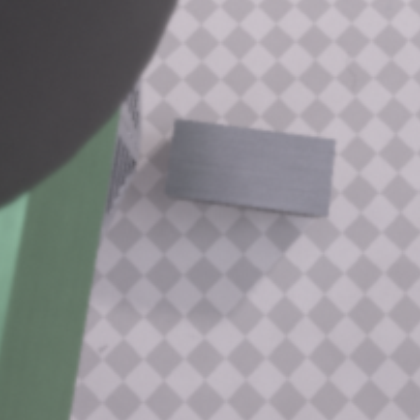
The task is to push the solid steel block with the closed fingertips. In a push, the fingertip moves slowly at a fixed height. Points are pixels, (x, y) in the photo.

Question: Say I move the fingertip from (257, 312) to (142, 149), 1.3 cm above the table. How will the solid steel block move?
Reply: It slides, and turns clockwise by about 30° (seen from above).
